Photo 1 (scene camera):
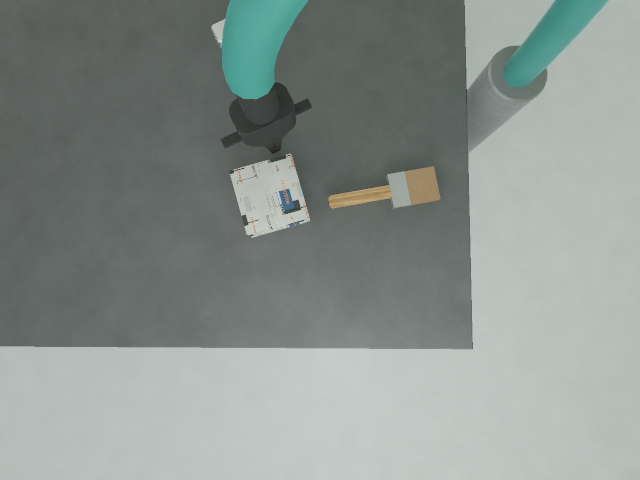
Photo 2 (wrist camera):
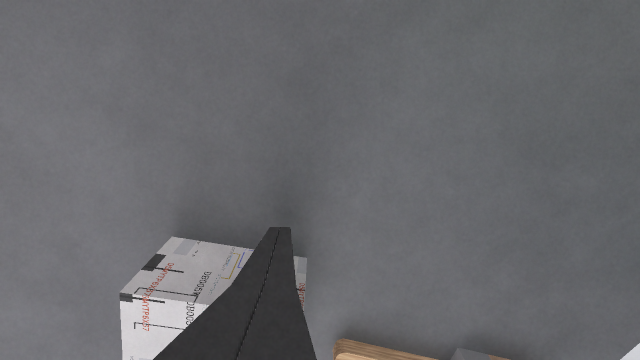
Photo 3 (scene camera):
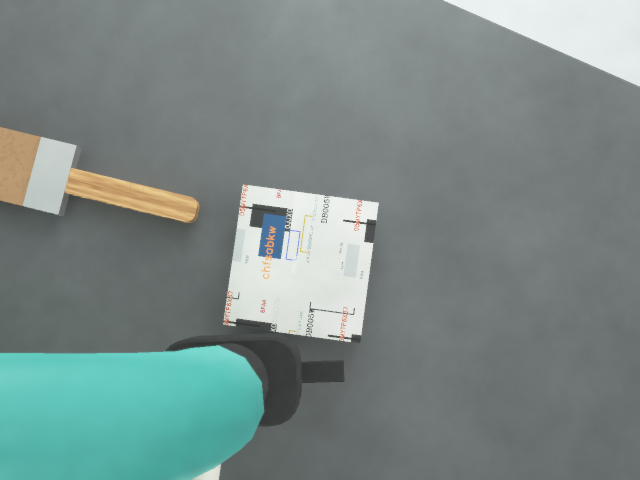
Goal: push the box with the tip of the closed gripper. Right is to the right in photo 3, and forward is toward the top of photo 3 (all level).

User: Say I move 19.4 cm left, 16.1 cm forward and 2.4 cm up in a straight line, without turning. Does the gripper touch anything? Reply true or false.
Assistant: true
